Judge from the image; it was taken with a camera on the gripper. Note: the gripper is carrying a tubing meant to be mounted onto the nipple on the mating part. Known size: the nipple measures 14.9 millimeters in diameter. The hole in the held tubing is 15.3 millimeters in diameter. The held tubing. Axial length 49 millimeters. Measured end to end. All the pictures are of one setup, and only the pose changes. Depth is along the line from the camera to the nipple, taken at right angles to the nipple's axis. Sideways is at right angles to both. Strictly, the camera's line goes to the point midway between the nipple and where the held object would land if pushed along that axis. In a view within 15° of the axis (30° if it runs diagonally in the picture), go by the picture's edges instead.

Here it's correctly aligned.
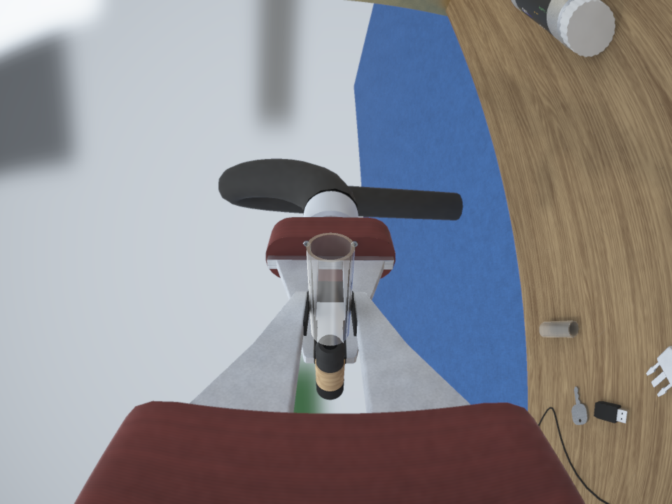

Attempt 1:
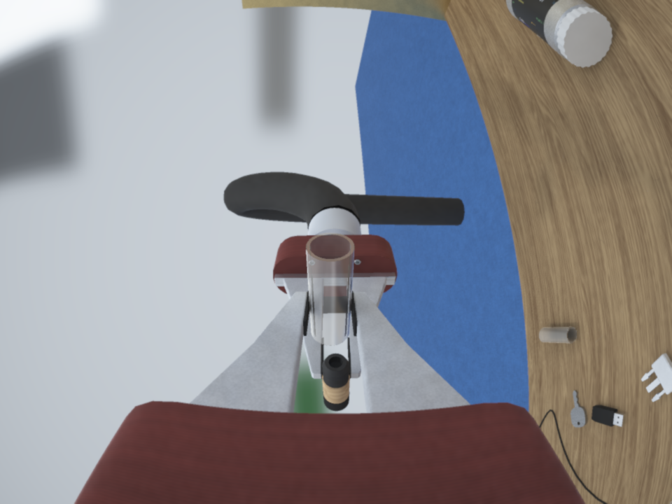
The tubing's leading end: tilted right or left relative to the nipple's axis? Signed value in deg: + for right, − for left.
-1

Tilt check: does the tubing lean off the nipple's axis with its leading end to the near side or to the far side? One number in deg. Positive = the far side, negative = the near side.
0
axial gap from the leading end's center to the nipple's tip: 28 mm

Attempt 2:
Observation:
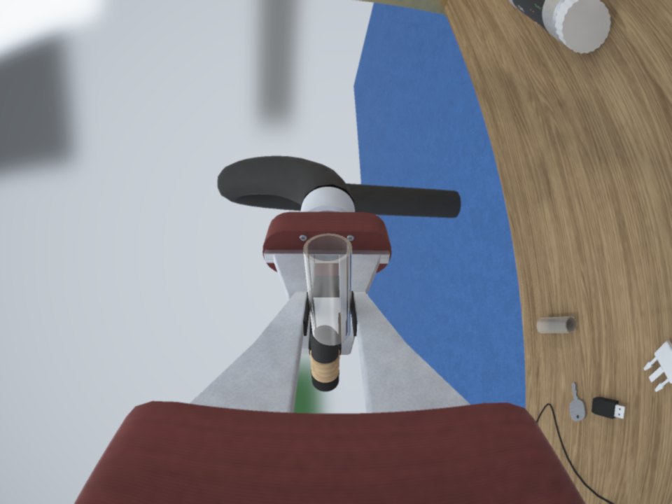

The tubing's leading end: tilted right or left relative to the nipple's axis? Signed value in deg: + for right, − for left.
2

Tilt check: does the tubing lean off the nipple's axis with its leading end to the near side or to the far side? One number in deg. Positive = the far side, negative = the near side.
1
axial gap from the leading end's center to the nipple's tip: 8 mm

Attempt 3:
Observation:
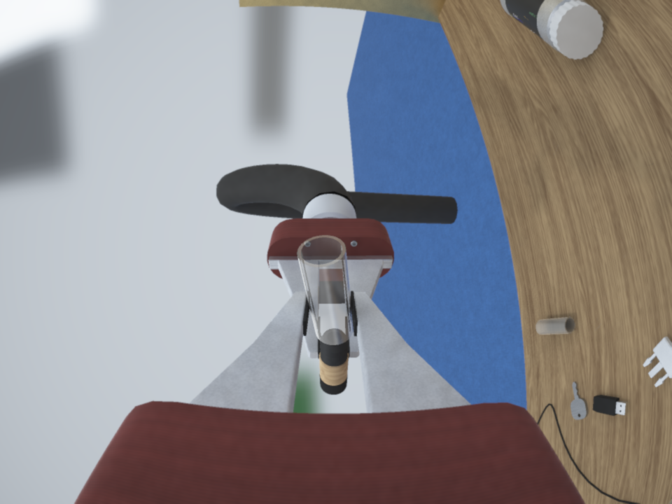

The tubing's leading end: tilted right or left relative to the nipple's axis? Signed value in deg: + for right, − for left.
6

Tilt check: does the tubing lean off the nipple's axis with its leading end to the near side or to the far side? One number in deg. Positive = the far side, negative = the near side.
4
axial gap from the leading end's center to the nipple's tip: 11 mm

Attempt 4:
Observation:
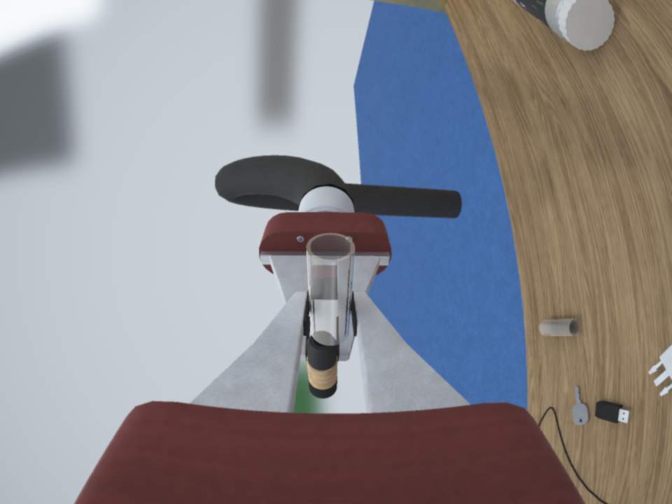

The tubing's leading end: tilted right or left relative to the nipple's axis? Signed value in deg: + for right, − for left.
0

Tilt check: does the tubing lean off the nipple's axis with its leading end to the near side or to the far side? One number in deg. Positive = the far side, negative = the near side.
0
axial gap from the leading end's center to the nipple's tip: 5 mm

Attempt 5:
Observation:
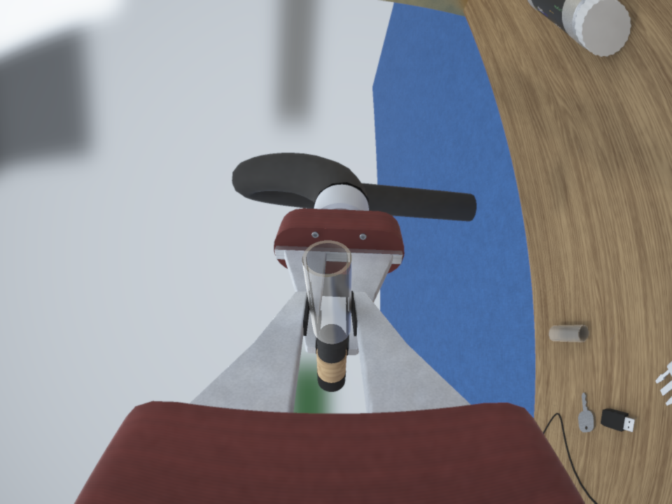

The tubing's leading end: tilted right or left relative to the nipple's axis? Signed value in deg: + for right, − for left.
2

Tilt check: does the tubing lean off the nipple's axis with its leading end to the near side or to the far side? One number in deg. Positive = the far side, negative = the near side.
9
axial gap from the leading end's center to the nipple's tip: 4 mm

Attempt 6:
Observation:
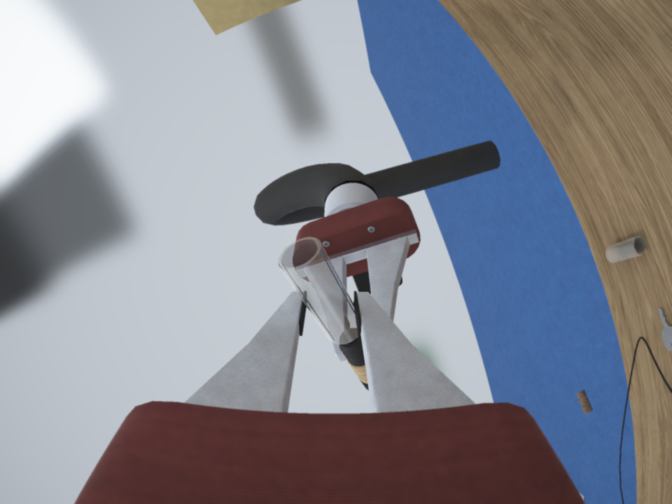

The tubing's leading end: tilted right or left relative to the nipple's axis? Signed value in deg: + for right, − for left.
0

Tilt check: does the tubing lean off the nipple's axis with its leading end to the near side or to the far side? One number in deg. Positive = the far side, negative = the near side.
0
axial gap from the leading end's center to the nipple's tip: 8 mm

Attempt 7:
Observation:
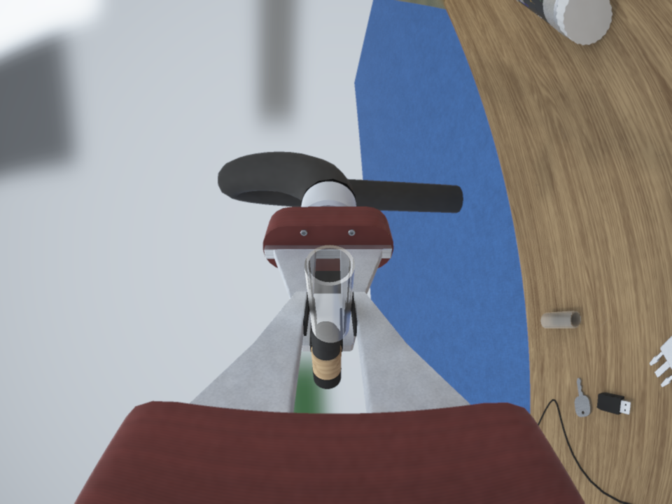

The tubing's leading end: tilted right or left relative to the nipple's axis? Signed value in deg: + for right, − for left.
0

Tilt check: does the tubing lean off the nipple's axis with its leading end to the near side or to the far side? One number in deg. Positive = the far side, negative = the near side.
13
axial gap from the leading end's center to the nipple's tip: 3 mm
